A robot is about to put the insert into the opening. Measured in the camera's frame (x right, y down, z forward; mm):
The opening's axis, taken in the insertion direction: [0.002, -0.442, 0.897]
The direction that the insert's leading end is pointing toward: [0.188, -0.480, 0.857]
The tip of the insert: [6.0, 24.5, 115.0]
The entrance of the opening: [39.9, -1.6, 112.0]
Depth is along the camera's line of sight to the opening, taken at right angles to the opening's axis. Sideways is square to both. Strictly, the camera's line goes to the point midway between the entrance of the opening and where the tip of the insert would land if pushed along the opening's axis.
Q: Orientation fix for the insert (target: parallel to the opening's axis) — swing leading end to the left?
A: yes
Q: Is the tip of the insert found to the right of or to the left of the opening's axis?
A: left
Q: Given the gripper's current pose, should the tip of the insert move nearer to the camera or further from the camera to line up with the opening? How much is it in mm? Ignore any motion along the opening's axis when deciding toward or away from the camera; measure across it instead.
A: nearer, 11 mm
